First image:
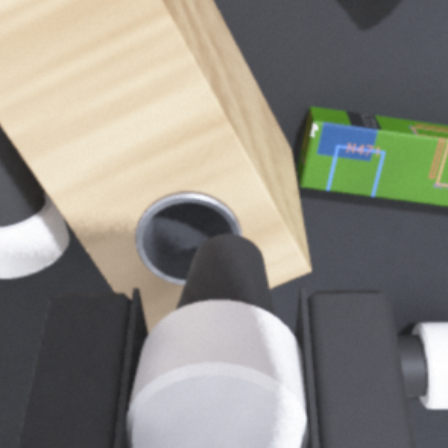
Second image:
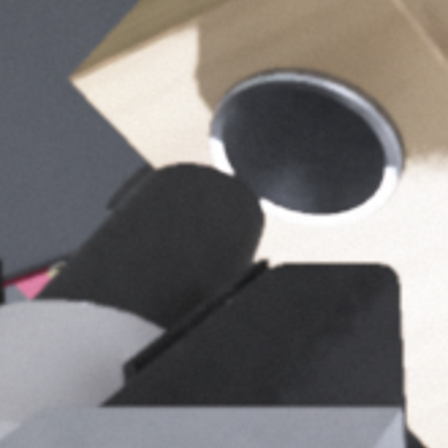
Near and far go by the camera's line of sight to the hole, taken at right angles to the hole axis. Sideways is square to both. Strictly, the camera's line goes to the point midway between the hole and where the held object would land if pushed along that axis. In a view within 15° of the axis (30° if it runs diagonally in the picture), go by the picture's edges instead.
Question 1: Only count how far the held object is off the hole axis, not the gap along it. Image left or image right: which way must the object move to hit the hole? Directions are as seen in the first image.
Image left
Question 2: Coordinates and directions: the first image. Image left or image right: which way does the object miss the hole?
Image right
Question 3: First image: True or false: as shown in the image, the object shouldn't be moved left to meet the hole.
False
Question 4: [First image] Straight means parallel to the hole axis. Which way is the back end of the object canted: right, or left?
It's canted left.
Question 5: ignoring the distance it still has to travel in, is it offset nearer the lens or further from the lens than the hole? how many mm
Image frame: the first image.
nearer the lens, 1.5 mm
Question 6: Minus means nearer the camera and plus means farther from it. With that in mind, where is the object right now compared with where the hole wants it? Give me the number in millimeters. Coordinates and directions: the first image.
-1.5 mm
